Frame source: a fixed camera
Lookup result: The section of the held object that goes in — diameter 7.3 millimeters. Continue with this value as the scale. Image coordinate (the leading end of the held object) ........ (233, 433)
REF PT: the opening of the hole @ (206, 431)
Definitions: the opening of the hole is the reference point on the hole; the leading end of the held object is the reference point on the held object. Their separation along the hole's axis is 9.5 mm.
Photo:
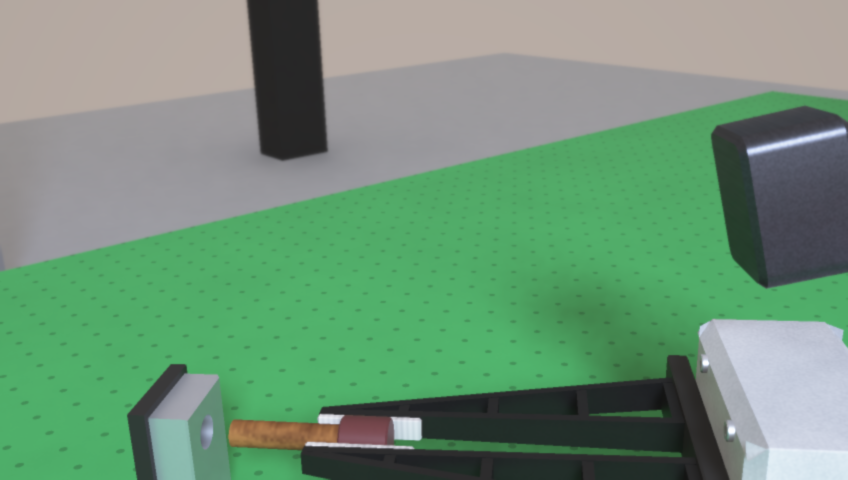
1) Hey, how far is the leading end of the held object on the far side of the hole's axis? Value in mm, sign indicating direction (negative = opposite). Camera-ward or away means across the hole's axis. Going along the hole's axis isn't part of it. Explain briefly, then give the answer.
Tip at (233, 433), hole at (206, 431)
Gap along the axis ≈ 9.5 mm
Pushed straight in, it lands at (199, 431)
Its miss has a component of 7.1 px to the near side
Scale that way ≈ 1.32 px/mm
Offset = 7.1 / 1.32 = 5.4 mm
So: -5.4

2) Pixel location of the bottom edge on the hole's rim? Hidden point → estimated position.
(205, 449)

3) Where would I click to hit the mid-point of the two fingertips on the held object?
(312, 438)

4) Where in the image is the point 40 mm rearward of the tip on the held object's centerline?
(378, 440)

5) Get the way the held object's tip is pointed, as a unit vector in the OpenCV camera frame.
[-0.99, -0.02, 0.14]

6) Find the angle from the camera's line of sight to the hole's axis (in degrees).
69 degrees
